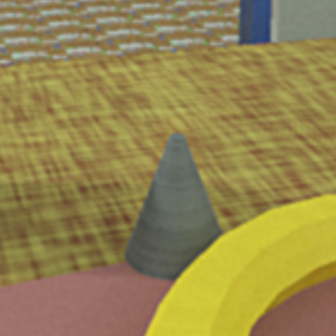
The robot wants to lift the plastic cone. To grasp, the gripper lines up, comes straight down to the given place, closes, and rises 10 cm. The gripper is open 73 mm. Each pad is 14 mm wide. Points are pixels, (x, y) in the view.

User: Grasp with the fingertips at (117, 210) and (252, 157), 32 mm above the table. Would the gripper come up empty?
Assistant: No.
